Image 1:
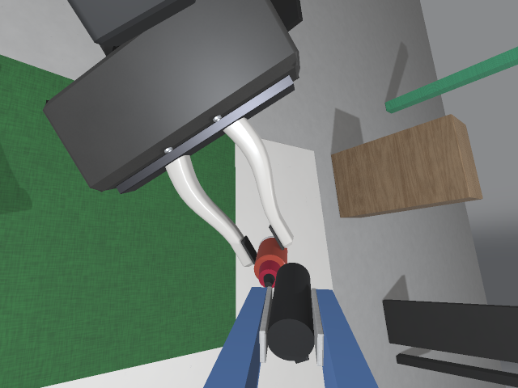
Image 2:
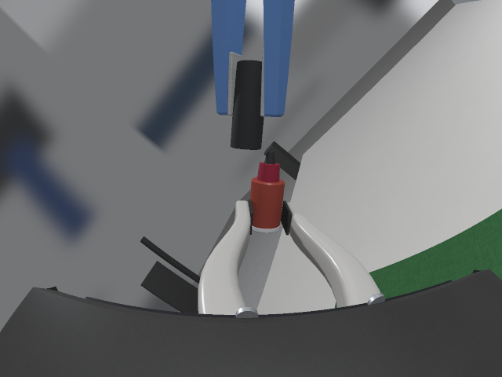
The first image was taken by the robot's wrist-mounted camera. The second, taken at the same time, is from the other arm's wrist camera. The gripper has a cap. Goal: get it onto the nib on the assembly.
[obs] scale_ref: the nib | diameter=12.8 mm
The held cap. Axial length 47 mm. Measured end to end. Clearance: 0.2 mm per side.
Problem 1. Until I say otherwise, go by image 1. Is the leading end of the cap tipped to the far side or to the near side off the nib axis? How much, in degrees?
2° to the far side

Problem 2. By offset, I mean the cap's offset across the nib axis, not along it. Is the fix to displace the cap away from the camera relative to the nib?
Yes
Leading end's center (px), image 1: (293, 277)
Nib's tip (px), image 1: (268, 285)
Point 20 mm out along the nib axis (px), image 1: (265, 308)
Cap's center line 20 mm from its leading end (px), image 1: (292, 299)
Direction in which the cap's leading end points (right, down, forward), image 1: [0.13, -0.21, 0.97]
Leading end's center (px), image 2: (245, 147)
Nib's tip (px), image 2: (270, 152)
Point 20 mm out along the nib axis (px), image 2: (273, 116)
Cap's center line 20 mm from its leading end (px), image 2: (248, 111)
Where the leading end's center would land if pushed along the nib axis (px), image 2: (245, 150)
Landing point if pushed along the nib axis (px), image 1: (293, 276)

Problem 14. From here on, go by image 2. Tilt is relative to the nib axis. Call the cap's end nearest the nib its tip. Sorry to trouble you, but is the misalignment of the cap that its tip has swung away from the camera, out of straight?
Yes

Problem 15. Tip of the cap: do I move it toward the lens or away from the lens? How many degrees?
Toward the lens, 3°
